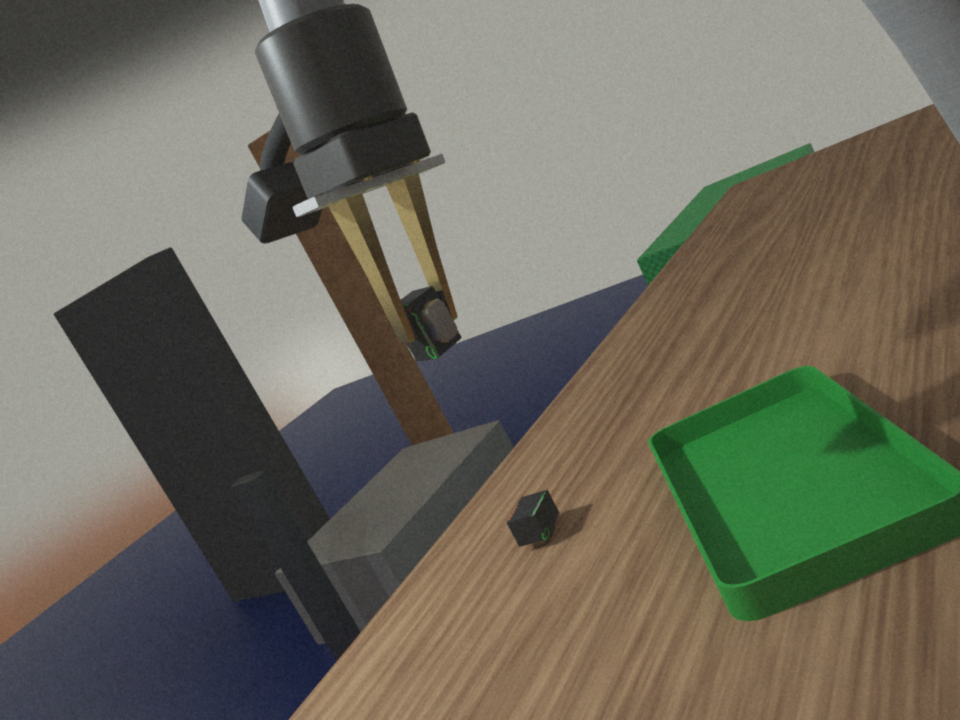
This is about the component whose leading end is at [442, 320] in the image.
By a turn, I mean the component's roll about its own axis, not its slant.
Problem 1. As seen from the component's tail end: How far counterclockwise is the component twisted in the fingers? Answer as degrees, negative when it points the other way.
-10
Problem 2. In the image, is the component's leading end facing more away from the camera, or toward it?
toward
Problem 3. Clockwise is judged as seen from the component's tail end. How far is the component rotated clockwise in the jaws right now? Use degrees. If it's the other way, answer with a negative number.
10
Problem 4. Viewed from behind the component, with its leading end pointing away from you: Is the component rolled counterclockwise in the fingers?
no
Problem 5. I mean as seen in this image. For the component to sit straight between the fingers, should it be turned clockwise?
yes
